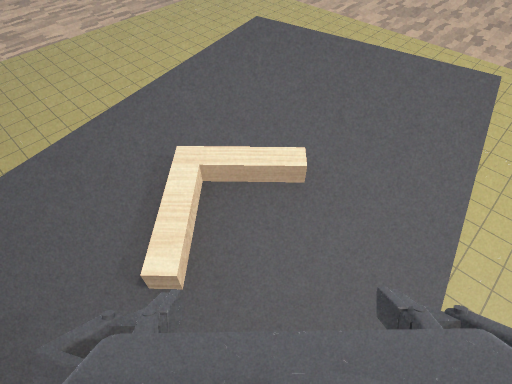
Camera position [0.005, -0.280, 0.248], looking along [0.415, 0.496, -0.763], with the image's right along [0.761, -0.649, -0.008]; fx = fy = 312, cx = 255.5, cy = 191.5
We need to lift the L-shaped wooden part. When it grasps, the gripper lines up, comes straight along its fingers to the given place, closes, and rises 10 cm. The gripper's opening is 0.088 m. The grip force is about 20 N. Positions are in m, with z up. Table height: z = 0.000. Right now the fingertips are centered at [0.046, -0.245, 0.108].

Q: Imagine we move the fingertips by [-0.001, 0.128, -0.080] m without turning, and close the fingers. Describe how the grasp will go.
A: It's held firmly, and lifts cleanly.

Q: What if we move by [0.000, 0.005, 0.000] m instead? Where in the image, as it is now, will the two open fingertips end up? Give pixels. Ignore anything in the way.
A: [175, 295] and [366, 292]

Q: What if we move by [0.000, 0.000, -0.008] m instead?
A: [184, 310] and [371, 307]

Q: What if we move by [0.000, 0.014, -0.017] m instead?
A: [173, 296] and [343, 294]
